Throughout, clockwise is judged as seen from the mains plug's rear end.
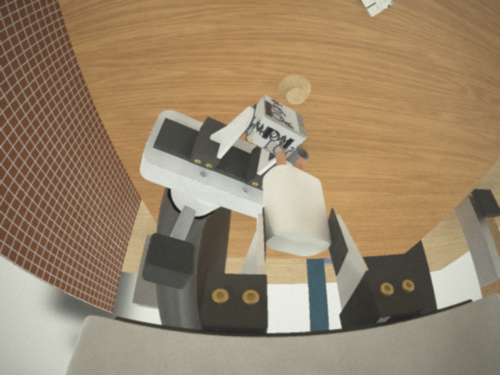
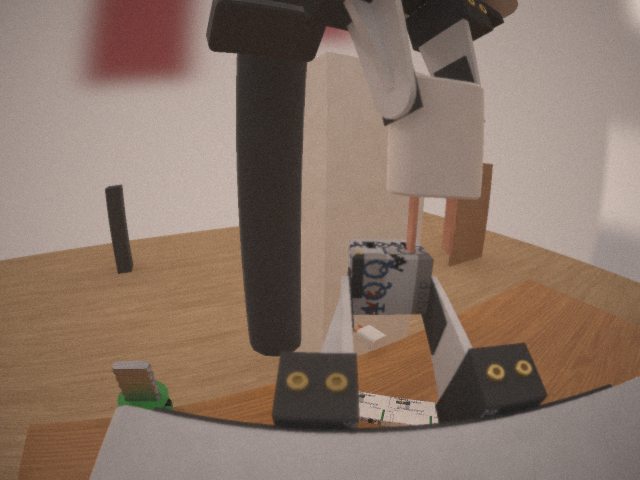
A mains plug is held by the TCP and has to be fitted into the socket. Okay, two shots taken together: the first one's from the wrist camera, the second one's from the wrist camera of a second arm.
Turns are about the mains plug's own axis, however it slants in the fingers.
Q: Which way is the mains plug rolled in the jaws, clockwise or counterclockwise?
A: clockwise
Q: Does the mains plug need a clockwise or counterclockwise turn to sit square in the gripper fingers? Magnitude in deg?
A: counterclockwise, 31°
